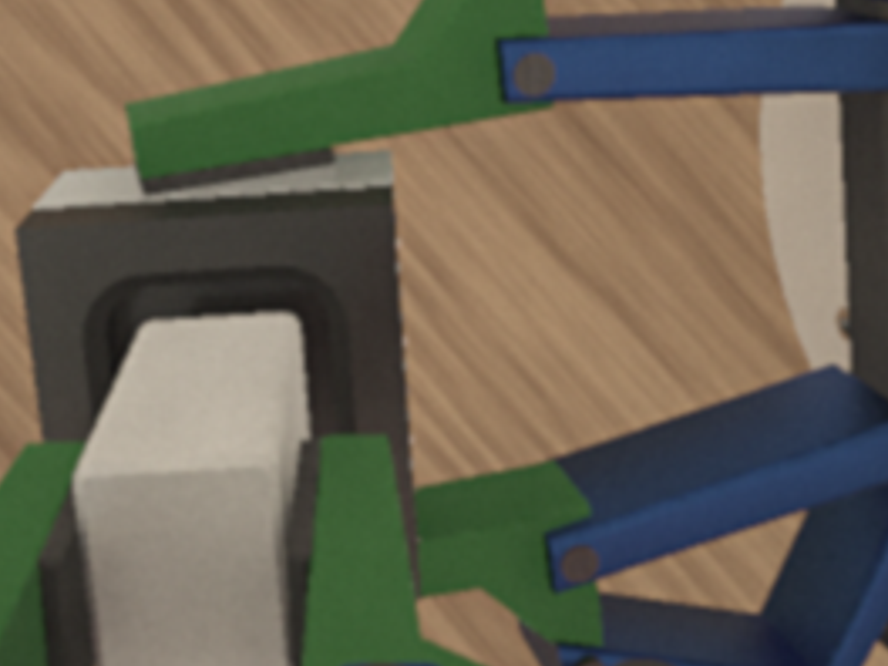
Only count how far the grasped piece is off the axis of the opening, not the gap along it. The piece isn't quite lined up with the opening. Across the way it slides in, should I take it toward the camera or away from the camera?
away
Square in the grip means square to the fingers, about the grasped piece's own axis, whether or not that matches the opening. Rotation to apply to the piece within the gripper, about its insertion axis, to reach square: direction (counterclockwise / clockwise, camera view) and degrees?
clockwise, 2°
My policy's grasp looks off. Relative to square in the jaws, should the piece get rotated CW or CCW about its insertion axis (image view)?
CW
